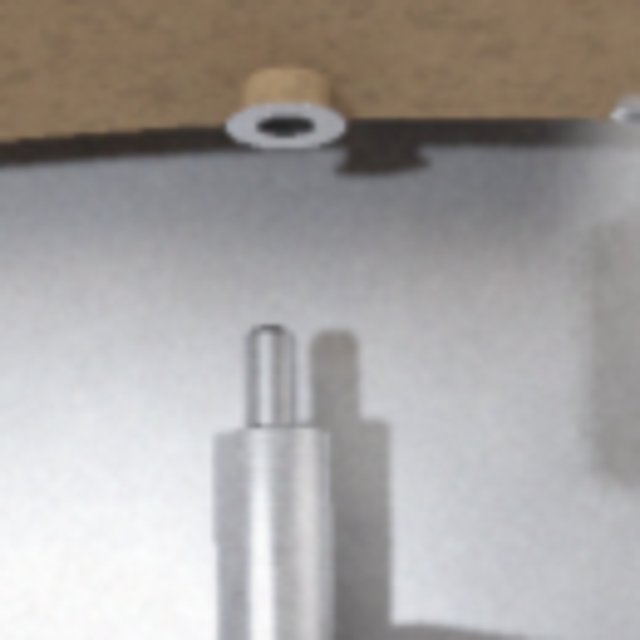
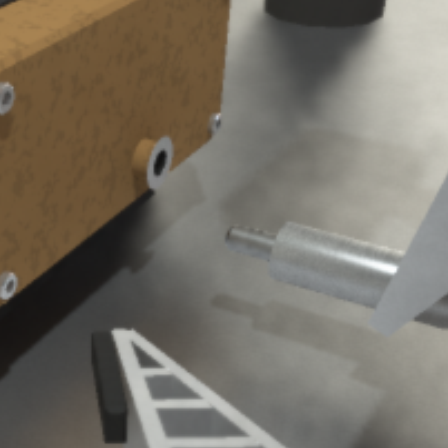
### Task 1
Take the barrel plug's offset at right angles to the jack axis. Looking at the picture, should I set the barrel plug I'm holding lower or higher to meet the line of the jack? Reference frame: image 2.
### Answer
higher
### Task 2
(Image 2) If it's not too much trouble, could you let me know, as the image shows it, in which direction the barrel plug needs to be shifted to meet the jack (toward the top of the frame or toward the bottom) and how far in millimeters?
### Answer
Toward the top of the frame, 10.8 mm
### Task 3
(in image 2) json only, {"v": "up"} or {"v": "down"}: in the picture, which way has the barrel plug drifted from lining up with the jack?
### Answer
{"v": "down"}
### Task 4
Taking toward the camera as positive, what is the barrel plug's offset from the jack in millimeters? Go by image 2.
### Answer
-3.0 mm
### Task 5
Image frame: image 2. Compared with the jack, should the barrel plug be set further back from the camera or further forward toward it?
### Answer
Further forward
